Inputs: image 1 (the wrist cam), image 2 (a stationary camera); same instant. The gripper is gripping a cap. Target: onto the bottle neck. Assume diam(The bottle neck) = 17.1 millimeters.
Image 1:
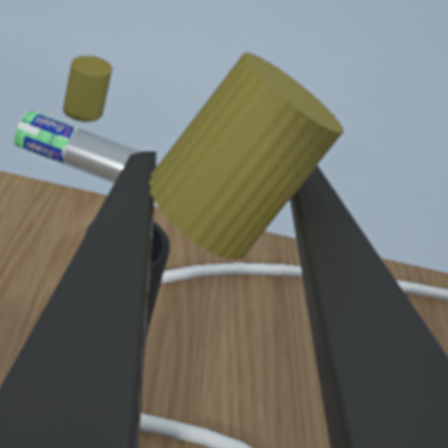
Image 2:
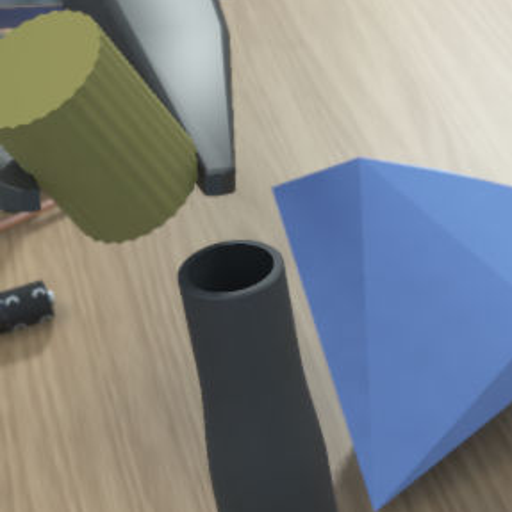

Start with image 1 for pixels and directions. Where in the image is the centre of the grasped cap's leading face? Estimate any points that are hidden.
(198, 213)

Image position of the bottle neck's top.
(128, 239)

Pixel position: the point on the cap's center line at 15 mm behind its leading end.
(247, 150)

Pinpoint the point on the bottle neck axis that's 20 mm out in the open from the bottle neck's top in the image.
(148, 156)

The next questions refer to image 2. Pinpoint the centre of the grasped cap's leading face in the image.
(137, 186)

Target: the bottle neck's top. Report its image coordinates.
(230, 267)

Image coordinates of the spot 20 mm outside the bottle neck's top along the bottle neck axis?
(209, 160)

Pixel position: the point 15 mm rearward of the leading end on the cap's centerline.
(85, 126)

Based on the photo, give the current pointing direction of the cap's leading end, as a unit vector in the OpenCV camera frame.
[0.35, 0.53, 0.77]

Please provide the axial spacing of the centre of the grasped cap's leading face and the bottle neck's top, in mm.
14.7

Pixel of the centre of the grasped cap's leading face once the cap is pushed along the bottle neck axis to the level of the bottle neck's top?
(155, 263)

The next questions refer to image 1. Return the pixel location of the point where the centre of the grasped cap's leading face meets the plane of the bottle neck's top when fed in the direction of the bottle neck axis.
(180, 274)

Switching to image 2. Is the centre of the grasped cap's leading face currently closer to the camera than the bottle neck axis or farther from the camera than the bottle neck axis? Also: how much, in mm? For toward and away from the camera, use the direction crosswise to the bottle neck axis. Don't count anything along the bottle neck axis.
5.4 mm farther

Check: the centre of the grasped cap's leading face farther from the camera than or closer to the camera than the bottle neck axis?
Farther

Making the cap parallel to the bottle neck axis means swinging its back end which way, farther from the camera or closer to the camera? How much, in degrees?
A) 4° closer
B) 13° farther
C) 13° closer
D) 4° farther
B

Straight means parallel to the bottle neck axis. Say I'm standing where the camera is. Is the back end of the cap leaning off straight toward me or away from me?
Toward

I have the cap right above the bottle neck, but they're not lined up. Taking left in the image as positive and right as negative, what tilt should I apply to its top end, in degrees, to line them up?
-22°

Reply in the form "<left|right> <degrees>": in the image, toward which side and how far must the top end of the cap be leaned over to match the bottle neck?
right 22

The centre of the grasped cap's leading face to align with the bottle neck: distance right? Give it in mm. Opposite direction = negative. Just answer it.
11.5

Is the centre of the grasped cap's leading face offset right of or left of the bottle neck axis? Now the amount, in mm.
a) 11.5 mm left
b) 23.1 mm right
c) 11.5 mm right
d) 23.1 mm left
a

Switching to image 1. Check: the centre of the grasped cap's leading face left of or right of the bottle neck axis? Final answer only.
Right

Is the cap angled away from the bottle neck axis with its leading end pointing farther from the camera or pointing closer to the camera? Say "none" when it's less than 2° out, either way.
Closer
